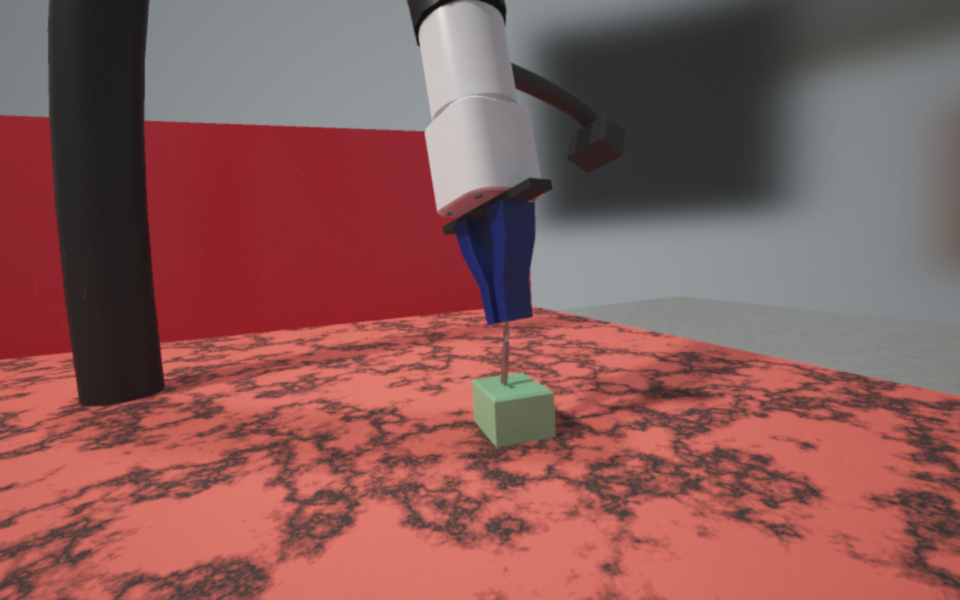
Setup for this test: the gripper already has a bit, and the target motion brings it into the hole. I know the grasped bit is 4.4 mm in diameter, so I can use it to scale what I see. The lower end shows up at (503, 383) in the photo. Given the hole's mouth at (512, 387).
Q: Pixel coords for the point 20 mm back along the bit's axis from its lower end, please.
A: (505, 351)
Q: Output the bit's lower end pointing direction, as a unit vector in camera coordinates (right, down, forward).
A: [-0.05, 1.00, 0.07]
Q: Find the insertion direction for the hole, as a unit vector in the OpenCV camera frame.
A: [0.05, 0.99, 0.11]
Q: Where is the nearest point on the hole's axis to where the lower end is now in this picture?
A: (512, 384)
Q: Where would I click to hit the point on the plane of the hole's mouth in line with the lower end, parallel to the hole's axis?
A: (504, 385)
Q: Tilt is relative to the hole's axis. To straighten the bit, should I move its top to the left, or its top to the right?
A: Top to the left
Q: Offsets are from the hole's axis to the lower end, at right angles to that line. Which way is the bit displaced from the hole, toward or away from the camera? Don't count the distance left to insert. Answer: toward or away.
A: away
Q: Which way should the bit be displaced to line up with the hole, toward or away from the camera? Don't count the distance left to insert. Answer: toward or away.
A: toward
